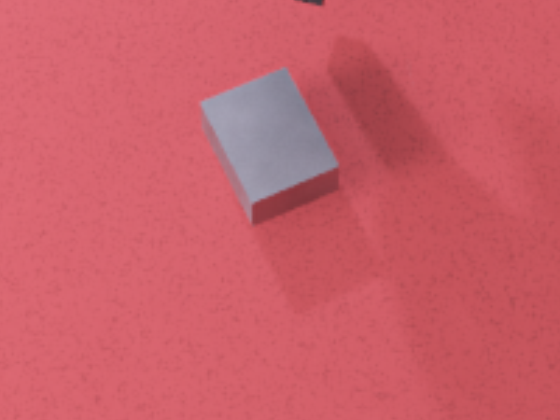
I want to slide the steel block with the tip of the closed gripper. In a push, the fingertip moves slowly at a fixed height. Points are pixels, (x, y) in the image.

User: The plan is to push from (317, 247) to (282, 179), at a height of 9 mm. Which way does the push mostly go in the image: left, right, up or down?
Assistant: up

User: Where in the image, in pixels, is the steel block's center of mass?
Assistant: (269, 146)

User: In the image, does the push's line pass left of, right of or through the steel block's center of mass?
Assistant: Through it

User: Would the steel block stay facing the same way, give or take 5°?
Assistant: Yes
